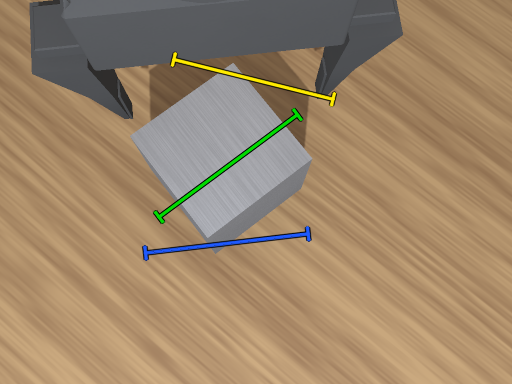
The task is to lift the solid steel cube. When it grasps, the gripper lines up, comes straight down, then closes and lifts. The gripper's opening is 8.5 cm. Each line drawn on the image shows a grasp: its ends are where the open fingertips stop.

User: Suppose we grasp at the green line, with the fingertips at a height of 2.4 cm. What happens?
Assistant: It's held firmly, and lifts cleanly.
